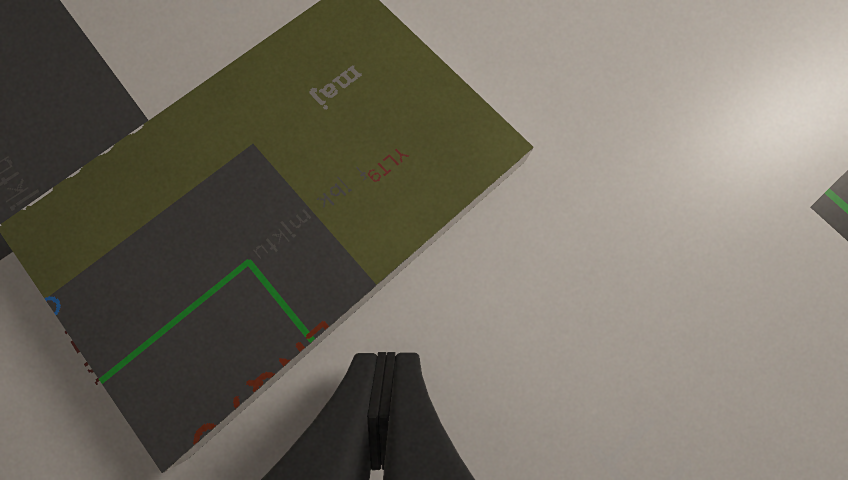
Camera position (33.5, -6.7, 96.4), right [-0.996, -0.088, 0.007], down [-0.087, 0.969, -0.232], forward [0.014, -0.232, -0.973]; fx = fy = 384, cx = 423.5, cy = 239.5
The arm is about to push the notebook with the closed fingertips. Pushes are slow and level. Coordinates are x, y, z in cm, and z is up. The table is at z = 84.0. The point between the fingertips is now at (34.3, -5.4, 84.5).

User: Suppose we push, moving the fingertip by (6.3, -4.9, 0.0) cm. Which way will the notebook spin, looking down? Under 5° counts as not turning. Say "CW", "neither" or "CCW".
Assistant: CW

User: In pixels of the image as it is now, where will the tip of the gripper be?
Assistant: (212, 199)
